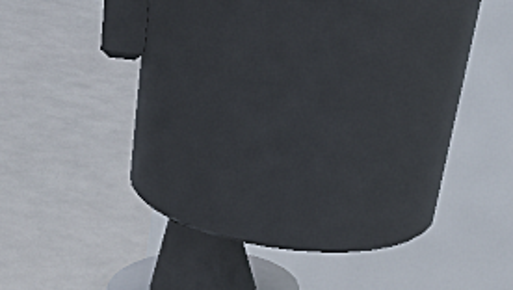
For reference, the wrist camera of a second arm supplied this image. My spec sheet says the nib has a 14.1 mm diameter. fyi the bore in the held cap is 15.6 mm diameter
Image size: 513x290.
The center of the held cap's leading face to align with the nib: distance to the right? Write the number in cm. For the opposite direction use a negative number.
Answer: -0.5

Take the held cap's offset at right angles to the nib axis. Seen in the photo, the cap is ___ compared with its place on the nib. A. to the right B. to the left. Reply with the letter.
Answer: A

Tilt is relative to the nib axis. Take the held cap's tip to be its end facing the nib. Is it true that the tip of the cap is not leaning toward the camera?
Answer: No

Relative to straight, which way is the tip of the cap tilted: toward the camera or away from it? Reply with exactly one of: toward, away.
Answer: toward

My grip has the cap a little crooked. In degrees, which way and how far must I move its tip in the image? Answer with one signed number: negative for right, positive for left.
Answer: -7°

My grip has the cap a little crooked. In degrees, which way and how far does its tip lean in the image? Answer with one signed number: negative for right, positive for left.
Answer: 7°

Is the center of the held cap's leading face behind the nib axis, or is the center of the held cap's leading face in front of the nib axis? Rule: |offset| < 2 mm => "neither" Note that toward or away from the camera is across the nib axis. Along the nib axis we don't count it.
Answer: neither
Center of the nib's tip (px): (202, 215)
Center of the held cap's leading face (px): (280, 197)
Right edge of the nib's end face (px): (235, 215)
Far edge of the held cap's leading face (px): (277, 152)
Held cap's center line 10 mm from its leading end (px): (306, 33)
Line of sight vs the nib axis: 69°
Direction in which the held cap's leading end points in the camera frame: [-0.10, 0.86, 0.50]
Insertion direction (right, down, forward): [0.02, 0.85, 0.52]
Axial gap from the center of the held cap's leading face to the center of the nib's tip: 0.1 cm
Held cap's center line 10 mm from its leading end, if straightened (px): (286, 34)
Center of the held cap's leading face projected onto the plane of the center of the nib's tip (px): (280, 216)
